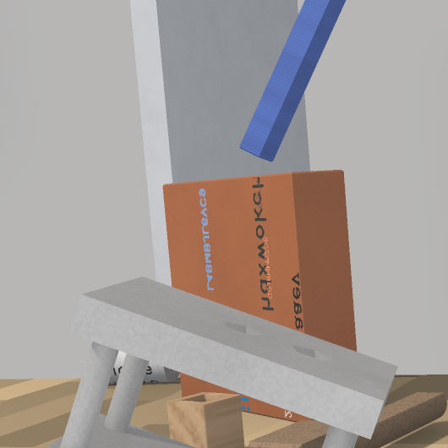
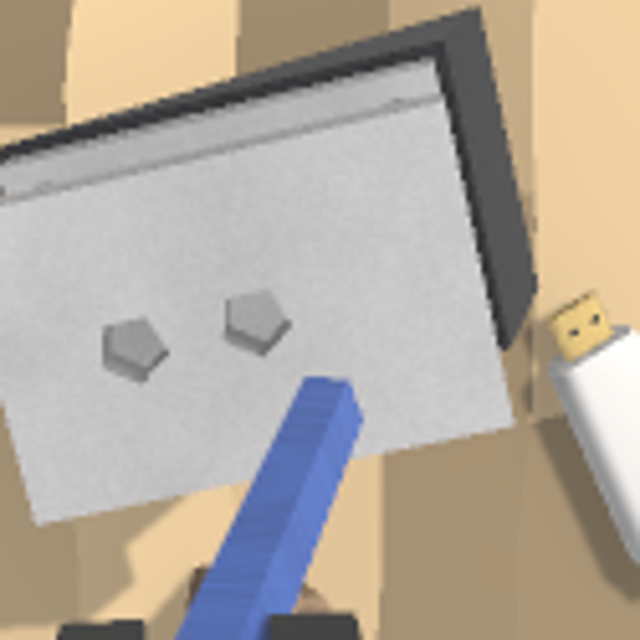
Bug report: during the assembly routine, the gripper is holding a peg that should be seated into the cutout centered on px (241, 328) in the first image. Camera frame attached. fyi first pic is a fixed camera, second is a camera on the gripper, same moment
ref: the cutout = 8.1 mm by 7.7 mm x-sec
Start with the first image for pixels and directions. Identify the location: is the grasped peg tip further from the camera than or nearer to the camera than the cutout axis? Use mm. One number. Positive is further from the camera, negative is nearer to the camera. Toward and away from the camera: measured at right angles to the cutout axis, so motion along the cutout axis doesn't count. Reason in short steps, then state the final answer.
The first image: tip at [254, 154], cutout at [241, 328]
The second image: tip at [327, 407], cutout at [254, 322]
Let g be the gap along the axis, d the offset away from the first image's camera, and s the offset to the right in the first image
s ≈ -8.0 mm
In the first image it looks 32.8 mm out along the axis: 0.98 g + 0.19 d = 32.8
In the second image it looks 6.8 mm out along the axis: 0.25 g + 0.81 d + 0.54 s = 6.8
Solving: g = 32.8 mm, d = 3.6 mm
Answer: 3.6
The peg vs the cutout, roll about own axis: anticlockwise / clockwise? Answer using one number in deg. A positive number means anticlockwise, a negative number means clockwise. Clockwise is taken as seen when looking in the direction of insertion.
-11
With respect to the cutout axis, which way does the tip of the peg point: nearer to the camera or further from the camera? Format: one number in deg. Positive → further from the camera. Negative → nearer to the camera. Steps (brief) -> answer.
If it were straight, the peg would be seen about 88° from end-on
It's seen about 86° from end-on
Its back end leans 88 - 86 = 2° nearer to the camera, so its tip points further from the camera
Answer: 2
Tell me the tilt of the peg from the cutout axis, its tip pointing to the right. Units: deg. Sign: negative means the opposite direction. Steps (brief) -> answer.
Tip at [254, 154]
30 mm back along its center line: [319, 9]
If it were straight, that would be at [303, 2]
The difference has a component of 17.8 px to the right
At about 5.36 px/mm, that's 17.8 / 5.36 = 3.3 mm
Its back end leans asin(3.3 / 30) = 6° that way, so its tip points to the left
Answer: -6
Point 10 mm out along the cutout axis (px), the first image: [257, 280]
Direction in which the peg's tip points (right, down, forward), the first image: [-0.43, 0.89, 0.15]
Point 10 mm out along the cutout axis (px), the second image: [250, 345]
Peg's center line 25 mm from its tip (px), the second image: [290, 492]
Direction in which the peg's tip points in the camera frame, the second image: [0.23, -0.27, 0.94]
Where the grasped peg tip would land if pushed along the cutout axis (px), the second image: [331, 324]
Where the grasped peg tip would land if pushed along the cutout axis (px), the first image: [203, 313]
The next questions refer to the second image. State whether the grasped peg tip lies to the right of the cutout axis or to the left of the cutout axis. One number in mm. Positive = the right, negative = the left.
8.7
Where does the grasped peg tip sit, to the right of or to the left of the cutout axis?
Right
